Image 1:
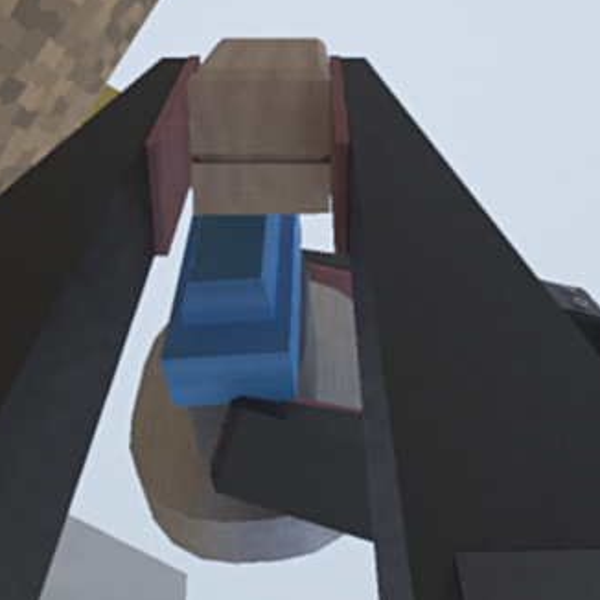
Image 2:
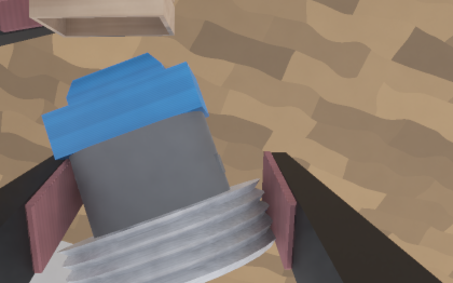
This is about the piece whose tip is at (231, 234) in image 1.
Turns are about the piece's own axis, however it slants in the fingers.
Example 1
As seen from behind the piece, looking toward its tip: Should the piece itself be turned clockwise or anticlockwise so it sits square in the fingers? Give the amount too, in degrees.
clockwise, 7°
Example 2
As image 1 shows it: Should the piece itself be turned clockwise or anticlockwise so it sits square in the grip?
anticlockwise
